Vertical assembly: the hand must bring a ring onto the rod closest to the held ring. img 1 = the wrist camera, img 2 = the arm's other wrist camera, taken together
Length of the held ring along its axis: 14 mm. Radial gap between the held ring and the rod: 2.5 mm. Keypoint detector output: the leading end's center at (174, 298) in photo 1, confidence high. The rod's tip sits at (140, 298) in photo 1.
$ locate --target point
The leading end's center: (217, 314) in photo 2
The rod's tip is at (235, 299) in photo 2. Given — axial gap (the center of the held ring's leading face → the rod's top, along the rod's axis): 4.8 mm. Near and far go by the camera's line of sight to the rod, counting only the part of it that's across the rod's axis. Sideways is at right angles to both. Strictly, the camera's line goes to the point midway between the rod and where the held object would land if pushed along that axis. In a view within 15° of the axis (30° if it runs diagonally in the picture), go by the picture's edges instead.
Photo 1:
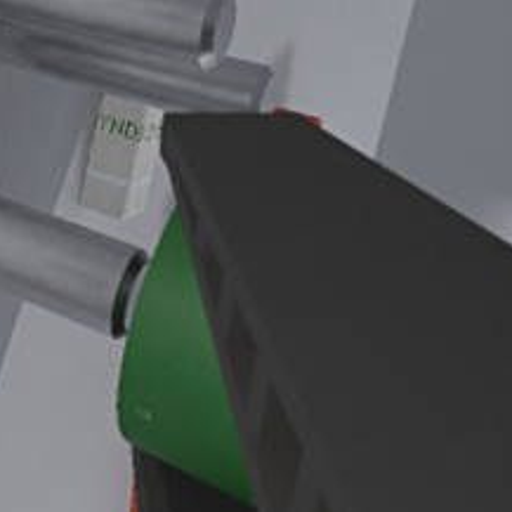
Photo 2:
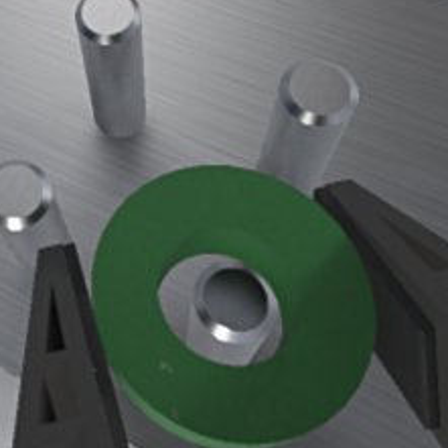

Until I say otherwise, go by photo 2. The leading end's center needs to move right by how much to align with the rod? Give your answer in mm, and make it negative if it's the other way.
3

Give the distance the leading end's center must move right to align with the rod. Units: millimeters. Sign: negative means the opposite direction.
3

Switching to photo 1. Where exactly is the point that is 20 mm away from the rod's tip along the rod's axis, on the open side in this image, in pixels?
(313, 367)

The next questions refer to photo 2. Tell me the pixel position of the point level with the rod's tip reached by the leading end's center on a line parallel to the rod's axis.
(215, 320)

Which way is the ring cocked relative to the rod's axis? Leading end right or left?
left

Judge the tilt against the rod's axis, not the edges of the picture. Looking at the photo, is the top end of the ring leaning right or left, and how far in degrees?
Right, 2°

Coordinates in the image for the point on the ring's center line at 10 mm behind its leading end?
(224, 300)

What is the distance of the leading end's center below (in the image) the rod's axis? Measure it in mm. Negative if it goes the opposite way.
3

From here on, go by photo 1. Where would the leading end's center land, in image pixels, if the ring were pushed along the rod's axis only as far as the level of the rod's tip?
(135, 283)

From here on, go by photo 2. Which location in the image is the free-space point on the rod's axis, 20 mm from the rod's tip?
(247, 268)

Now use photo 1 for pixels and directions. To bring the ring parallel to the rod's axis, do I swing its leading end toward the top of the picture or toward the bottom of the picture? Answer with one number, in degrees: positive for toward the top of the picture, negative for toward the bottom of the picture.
-1

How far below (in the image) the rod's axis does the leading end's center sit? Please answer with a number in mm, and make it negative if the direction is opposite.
-1

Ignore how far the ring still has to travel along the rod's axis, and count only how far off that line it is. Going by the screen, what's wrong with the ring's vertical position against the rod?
It's high

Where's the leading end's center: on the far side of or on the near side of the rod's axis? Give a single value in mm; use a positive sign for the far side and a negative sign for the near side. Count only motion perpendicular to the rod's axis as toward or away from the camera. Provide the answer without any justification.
-4

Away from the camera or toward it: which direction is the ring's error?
Toward the camera.
